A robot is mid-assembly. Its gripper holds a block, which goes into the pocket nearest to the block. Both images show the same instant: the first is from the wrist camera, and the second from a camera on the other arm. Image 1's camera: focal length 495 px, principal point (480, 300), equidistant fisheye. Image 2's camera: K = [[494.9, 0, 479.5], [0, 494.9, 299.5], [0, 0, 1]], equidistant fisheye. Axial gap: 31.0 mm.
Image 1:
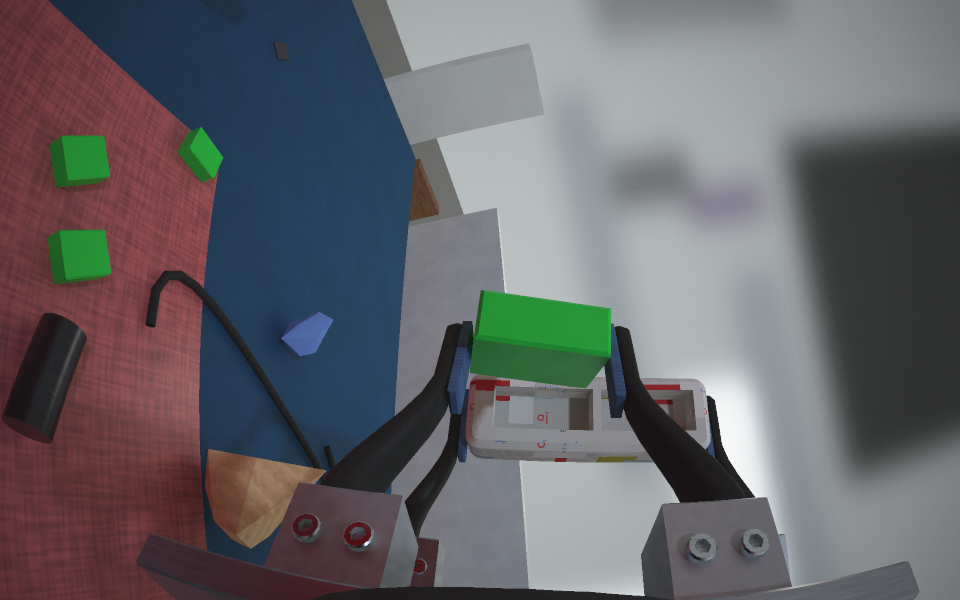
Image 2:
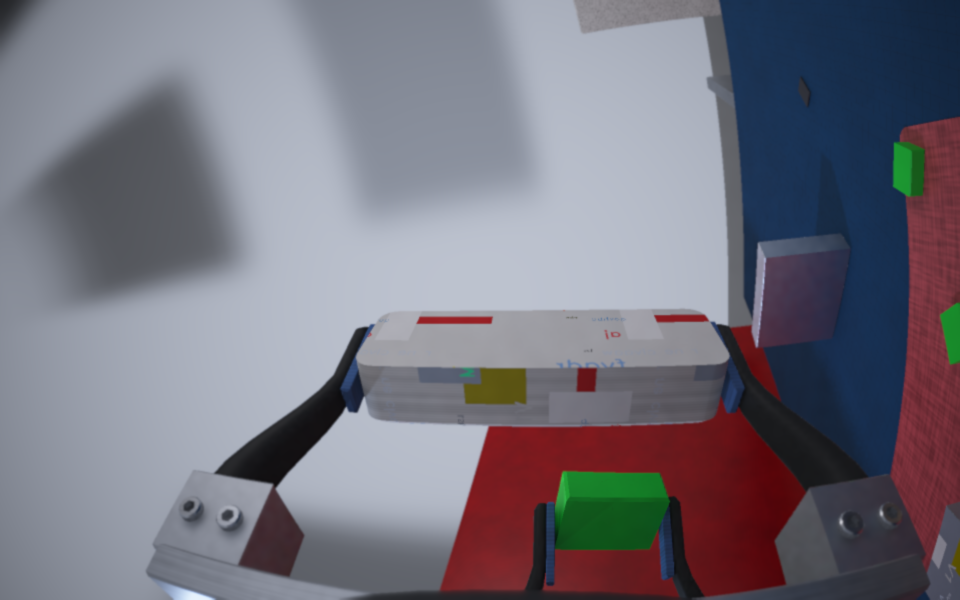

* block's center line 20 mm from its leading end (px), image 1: (544, 325)
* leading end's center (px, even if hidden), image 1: (530, 360)
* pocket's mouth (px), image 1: (543, 408)

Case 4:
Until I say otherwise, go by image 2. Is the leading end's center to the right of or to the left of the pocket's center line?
right

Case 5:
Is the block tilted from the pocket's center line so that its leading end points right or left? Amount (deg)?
right, 6°
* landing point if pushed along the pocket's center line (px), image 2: (630, 391)
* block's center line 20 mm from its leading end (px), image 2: (601, 533)
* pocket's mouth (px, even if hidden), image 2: (608, 395)
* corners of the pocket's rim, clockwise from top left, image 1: (494, 385), (592, 389), (593, 430), (492, 426)

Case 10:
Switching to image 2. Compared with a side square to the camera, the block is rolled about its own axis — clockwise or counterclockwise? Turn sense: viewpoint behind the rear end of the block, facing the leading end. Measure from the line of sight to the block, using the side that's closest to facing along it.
clockwise
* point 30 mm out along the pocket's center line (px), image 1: (551, 368)
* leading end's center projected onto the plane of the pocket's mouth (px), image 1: (526, 402)

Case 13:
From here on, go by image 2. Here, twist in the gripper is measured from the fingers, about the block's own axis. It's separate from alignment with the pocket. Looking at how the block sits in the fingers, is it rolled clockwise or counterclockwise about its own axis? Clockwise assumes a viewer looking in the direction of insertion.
clockwise
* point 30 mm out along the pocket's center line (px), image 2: (598, 487)

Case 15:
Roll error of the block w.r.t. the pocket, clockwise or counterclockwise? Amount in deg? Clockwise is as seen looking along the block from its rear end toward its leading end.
clockwise, 3°
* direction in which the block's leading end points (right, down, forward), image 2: [0.06, -0.92, -0.39]
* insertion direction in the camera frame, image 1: [0.06, 0.52, 0.85]
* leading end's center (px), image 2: (616, 484)

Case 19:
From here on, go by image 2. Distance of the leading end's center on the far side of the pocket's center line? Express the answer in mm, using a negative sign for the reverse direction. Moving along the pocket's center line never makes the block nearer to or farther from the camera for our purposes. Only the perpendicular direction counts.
3

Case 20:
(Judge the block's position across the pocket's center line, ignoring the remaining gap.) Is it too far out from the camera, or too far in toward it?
Too far out from the camera, 3 mm.

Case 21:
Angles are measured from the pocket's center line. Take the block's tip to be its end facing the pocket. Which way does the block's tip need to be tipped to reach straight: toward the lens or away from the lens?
Toward the lens, by 4°.

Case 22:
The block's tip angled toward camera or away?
away
